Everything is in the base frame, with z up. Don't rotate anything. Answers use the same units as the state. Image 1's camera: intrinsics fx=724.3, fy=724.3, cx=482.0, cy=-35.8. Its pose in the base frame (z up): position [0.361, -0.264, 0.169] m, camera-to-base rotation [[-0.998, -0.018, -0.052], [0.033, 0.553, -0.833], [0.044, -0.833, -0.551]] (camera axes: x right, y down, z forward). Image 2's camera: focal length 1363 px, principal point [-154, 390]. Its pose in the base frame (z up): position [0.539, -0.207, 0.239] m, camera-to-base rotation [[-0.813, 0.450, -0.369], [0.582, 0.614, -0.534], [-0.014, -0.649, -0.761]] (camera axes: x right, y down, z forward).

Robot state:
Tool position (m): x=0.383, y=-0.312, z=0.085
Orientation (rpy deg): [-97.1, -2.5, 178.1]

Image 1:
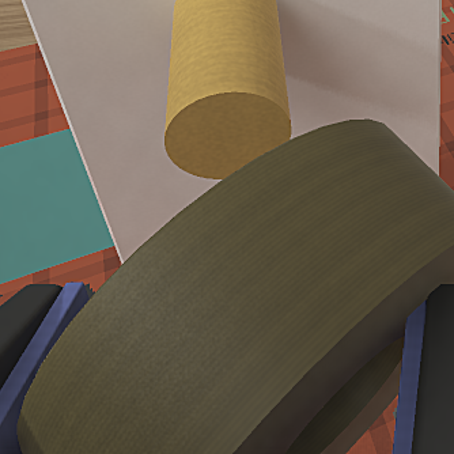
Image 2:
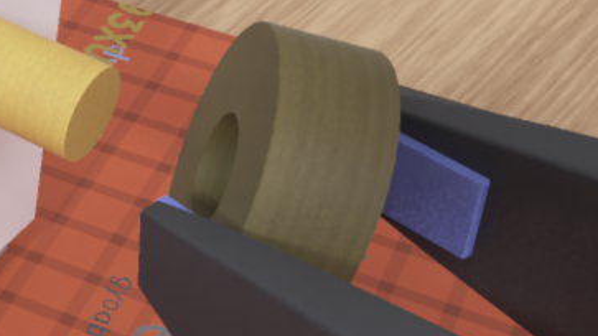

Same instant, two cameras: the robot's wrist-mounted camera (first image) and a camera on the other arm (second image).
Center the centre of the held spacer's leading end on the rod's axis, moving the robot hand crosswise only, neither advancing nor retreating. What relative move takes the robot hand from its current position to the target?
x=0.001, y=0.000, z=0.001

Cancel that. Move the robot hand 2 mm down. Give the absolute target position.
x=0.383, y=-0.312, z=0.083

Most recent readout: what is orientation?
[-97.1, -2.5, 178.1]
